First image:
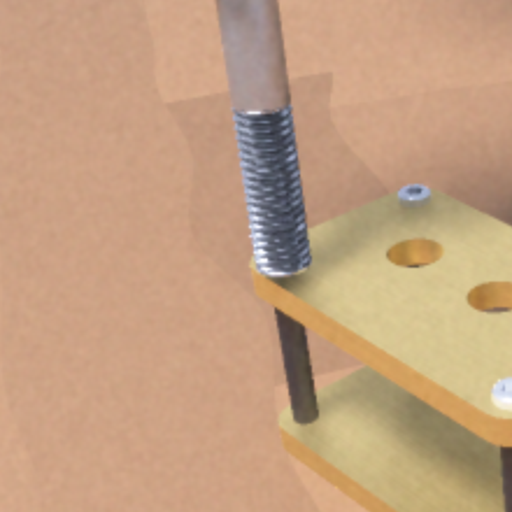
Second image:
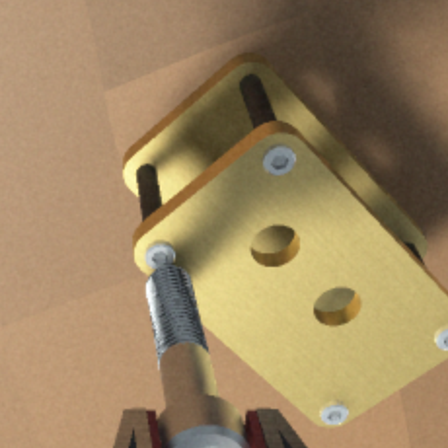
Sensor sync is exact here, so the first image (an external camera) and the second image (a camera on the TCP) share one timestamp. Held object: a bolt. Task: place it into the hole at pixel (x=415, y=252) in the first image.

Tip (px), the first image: [284, 265]
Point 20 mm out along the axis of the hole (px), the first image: [405, 151]
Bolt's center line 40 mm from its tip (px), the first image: [252, 41]
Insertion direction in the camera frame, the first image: [0.02, 0.82, 0.57]
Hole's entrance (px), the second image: [275, 246]
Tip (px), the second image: [168, 284]
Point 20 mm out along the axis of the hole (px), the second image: [293, 301]
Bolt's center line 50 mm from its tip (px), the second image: [198, 430]
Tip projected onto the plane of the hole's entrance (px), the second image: [167, 278]
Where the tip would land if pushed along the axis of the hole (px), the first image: [286, 277]
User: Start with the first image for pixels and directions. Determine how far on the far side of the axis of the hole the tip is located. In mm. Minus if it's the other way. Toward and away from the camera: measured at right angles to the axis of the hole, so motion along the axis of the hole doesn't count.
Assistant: -3.3
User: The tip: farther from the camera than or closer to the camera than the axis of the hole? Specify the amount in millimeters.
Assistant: Closer, 3.3 mm
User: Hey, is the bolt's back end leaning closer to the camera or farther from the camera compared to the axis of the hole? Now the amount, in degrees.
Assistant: Farther, 4°
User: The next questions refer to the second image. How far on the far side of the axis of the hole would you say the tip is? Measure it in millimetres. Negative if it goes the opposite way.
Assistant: 1.1
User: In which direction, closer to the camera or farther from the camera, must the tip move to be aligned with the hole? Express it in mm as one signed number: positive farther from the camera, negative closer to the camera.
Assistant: -1.1
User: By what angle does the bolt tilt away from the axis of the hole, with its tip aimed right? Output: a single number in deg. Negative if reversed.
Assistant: -1
